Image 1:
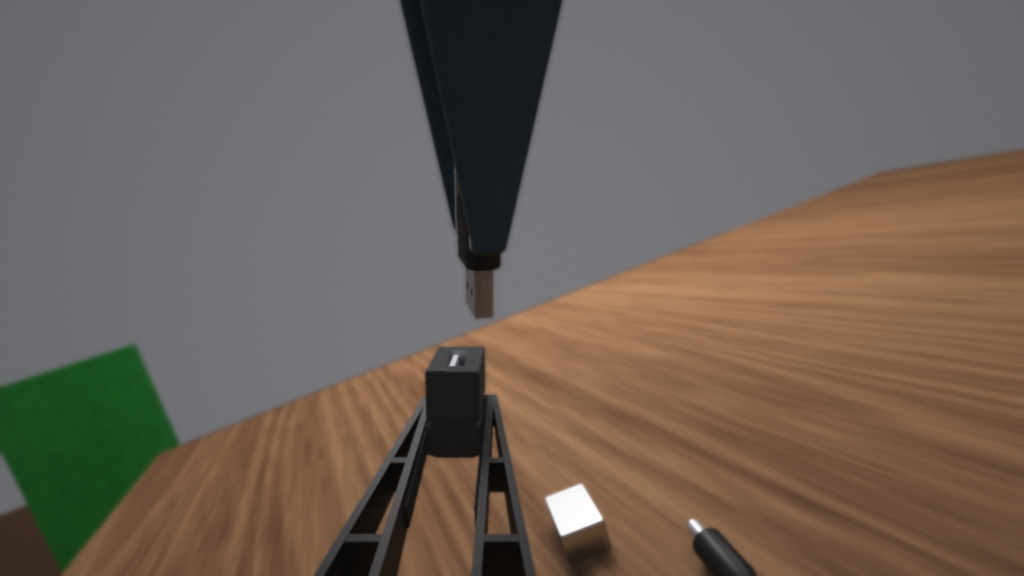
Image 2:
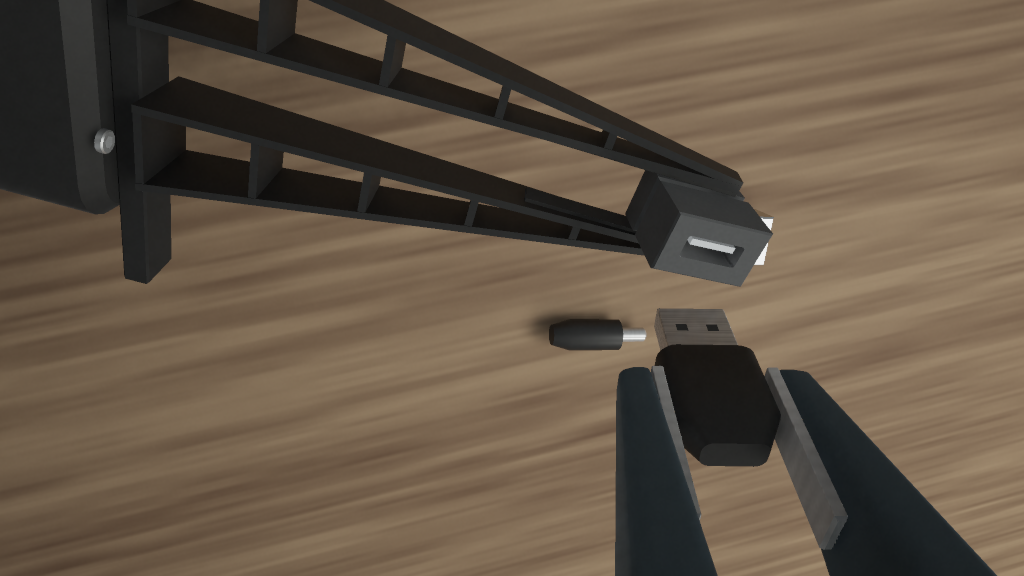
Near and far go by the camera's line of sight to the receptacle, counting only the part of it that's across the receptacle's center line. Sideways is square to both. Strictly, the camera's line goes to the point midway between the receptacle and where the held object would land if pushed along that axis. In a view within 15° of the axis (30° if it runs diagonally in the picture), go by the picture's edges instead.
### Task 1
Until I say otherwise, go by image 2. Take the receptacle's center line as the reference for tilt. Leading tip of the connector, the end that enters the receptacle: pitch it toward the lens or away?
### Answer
Toward the lens

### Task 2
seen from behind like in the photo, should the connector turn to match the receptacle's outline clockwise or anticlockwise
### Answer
clockwise

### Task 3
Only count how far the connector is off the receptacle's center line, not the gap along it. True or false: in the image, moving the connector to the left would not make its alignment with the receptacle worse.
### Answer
False

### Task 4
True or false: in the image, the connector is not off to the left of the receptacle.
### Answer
False

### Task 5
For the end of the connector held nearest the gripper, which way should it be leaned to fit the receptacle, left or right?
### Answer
right

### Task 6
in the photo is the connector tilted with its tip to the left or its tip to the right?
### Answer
right

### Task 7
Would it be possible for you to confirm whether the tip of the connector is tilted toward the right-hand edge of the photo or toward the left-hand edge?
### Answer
It is tilted toward the right-hand edge.
